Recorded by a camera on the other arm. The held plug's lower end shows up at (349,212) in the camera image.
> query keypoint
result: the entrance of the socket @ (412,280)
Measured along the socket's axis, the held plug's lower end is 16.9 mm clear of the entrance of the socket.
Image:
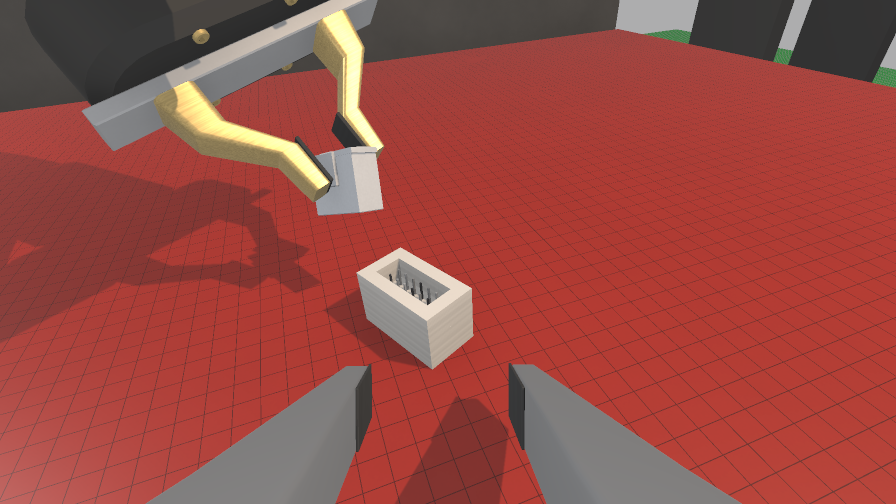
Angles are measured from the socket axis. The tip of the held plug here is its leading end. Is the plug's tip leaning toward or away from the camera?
It's leaning toward the camera.

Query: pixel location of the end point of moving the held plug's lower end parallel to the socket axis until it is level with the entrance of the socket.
(357,248)

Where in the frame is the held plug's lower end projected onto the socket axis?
(407,242)

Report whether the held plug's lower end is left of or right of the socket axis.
Left

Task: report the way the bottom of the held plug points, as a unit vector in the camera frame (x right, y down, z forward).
[0.12, 0.98, 0.15]

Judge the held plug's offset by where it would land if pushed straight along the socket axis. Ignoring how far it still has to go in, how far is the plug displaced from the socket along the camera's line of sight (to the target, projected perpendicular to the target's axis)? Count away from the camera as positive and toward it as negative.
+27.2 mm

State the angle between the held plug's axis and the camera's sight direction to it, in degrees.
88

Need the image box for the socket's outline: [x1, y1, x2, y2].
[376, 258, 450, 305]

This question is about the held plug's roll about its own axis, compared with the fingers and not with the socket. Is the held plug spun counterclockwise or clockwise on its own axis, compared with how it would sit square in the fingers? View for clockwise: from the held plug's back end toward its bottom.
Counterclockwise

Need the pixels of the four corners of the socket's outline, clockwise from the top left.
(376,271), (398,258), (450,289), (427,305)

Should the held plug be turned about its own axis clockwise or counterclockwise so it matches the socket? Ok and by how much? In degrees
5° clockwise

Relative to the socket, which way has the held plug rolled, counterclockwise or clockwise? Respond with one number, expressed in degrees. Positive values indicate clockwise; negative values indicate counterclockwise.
-5
